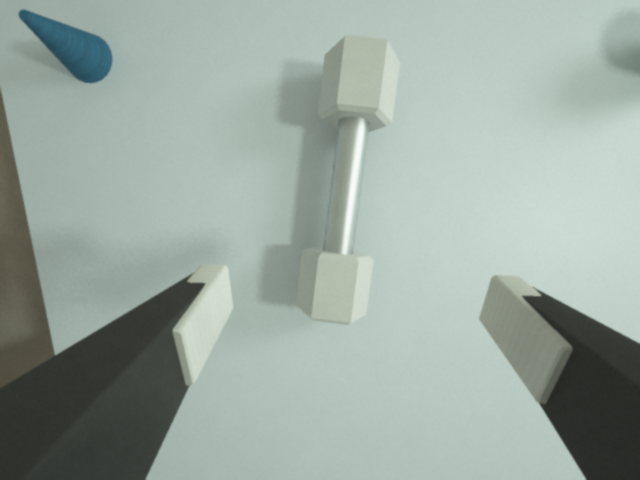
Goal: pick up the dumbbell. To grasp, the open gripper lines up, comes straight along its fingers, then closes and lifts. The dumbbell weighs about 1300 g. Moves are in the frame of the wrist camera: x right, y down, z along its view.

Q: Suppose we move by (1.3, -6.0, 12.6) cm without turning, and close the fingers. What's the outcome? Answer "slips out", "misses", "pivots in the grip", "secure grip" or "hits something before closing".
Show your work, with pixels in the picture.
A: Open fingertips: (295, 187) and (409, 190)
Their height above the table: 1.7 cm
Way in: clear.
The fingers overlap it by 2.3 cm from their tips.
Width at the pads: 2.4 cm
Once gripped, the pads press on it head-on.
Weight: about 1300 g
Center of mass: (346, 188)
The pads can hold that.
Answer: secure grip

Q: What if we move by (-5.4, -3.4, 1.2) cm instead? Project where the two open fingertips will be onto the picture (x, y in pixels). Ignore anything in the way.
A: (106, 199) and (330, 205)

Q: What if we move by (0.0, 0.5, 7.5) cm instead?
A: (268, 276) and (414, 281)

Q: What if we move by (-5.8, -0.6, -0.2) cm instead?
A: (68, 271) and (322, 281)

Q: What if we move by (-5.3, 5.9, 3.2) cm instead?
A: (141, 398) and (331, 409)

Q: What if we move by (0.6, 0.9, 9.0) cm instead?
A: (280, 279) and (415, 284)

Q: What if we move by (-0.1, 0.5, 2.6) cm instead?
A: (246, 288) and (448, 296)

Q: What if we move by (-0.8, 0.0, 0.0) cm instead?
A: (209, 288) and (461, 298)

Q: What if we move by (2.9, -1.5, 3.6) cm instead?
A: (313, 244) and (502, 250)
